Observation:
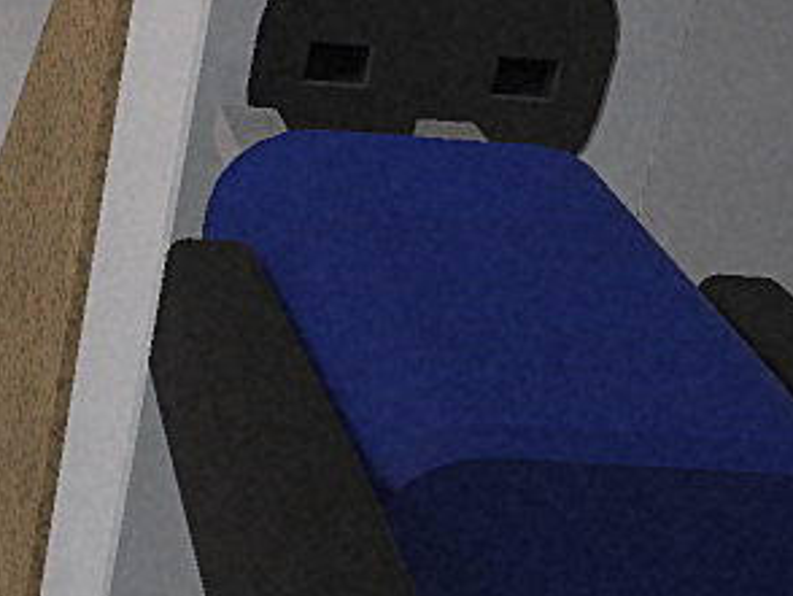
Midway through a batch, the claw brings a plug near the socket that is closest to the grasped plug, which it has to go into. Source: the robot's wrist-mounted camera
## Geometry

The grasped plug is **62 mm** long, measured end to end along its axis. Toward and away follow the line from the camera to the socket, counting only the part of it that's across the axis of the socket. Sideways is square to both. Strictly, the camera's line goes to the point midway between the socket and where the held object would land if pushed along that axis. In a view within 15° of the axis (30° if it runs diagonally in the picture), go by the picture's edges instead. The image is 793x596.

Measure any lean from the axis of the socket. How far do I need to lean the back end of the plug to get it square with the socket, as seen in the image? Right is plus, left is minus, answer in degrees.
3°
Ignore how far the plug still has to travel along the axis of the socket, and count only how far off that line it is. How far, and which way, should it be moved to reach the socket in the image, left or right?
11.6 mm right
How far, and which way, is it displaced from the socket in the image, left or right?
11.6 mm left
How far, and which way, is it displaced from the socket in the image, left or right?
11.6 mm left
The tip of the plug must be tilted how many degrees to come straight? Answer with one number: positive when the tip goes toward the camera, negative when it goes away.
-3°
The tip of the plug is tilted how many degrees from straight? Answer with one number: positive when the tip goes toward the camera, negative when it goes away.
+3°
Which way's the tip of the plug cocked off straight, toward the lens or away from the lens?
Toward
